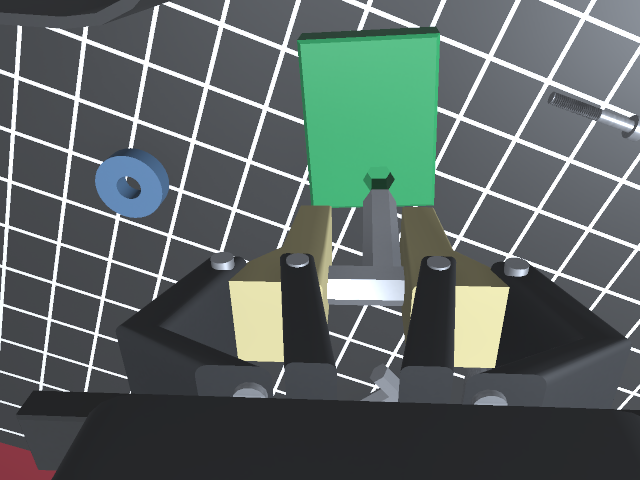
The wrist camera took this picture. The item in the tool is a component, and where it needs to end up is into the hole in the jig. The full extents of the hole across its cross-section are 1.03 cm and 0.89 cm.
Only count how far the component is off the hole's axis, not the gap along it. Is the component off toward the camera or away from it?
toward
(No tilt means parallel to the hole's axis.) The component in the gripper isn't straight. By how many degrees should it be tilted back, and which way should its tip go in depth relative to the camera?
8°, tip away from the camera
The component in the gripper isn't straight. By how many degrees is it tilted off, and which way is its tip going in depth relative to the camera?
8°, tip toward the camera
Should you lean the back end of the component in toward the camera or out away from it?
toward
